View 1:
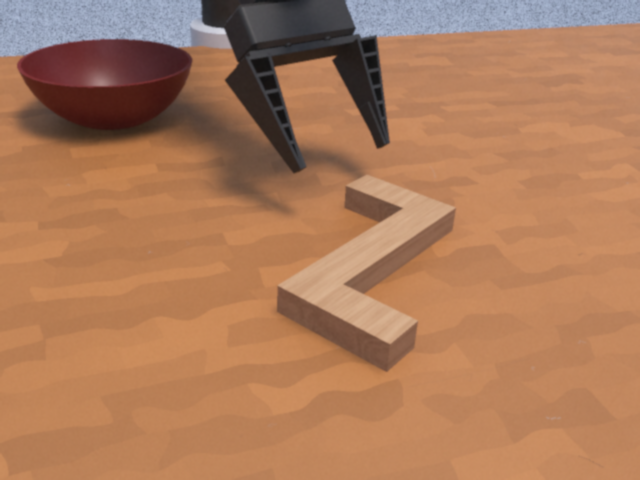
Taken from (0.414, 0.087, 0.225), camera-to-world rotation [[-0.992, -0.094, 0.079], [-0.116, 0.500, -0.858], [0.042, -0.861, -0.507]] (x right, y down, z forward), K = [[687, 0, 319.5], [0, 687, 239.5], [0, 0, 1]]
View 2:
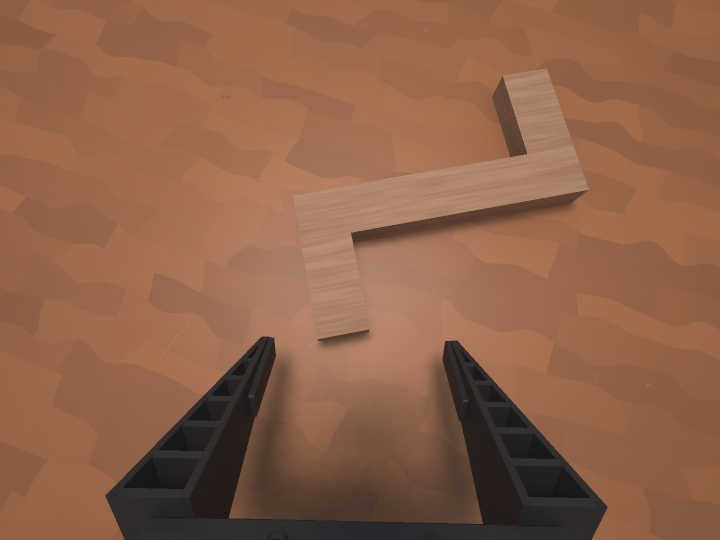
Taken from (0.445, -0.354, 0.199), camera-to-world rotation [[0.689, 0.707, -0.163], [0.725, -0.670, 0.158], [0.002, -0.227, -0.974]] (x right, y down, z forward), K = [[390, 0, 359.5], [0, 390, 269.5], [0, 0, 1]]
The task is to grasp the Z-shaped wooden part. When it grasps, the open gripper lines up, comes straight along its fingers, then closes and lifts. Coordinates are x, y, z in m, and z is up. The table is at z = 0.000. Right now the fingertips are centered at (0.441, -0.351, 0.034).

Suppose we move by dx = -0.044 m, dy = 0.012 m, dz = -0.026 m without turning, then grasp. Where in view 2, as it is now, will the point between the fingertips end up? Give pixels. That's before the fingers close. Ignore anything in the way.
(316, 268)

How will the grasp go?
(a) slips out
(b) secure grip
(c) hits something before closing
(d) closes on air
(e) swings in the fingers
b
